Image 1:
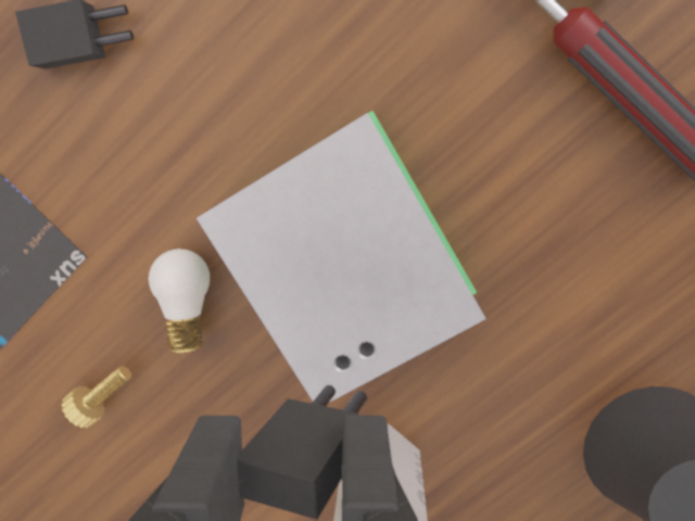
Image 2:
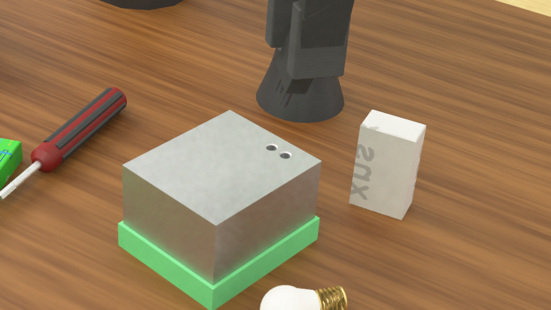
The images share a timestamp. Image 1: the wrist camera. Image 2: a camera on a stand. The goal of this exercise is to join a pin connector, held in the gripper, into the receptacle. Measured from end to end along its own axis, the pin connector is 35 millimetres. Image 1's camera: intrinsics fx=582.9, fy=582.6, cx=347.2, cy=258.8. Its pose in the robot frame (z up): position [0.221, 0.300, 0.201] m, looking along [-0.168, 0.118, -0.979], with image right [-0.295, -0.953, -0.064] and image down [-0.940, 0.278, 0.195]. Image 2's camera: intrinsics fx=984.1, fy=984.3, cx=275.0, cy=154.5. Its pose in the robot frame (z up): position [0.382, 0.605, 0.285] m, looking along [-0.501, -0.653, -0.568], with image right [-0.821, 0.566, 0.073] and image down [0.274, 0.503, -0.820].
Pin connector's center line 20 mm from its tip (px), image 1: (308, 443)
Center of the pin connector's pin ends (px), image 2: (281, 97)
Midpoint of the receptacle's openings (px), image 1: (354, 356)
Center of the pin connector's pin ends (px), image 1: (345, 393)
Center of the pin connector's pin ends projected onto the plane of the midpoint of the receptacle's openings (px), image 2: (276, 152)

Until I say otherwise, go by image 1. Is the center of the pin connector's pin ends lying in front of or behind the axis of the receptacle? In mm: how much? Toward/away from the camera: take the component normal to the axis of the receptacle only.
1.1 mm in front
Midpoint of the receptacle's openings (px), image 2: (278, 151)
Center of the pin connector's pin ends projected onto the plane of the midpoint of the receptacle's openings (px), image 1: (352, 352)

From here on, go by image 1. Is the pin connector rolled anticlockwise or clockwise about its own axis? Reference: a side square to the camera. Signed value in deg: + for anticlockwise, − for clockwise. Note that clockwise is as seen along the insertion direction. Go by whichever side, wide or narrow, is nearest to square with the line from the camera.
+32.3

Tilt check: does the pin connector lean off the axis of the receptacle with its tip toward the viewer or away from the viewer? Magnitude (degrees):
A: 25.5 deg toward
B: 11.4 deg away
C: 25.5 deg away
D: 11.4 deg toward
D

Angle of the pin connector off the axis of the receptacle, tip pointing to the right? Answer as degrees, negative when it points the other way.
+17.2

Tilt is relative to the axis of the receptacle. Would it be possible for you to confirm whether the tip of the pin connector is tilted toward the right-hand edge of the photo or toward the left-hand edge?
It is tilted toward the right-hand edge.

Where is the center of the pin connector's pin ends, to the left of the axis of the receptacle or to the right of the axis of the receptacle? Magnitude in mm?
0.9 mm left

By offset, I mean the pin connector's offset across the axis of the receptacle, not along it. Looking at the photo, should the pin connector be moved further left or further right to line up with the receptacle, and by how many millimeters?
Further right, 0.9 mm
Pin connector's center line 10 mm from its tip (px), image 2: (288, 82)

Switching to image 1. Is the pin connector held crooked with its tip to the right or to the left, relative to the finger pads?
Right
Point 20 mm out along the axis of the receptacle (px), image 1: (350, 385)

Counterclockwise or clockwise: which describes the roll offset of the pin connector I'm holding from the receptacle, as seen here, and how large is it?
Clockwise, 30.9°.

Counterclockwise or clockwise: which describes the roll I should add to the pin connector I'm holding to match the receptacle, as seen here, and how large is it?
Counterclockwise, 30.9°.
